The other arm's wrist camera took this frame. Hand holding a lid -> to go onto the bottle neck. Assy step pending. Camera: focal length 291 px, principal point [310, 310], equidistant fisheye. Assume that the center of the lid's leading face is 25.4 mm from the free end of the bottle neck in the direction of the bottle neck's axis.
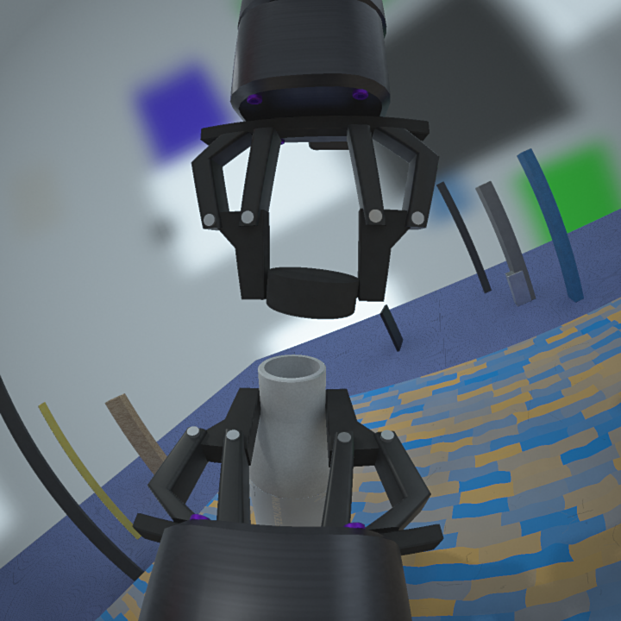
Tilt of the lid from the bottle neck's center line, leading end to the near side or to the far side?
Far side
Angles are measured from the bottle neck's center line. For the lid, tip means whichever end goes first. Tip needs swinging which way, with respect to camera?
Toward the camera.
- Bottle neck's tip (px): [292, 366]
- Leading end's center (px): [310, 306]
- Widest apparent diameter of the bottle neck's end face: 65 px
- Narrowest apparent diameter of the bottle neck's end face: 26 px
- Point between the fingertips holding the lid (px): [312, 298]
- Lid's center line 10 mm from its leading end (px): [313, 280]
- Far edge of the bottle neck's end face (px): [292, 354]
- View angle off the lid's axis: 76 deg
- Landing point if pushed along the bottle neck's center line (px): [310, 367]
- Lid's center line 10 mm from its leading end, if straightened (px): [310, 279]
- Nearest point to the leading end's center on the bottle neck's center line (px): [290, 305]
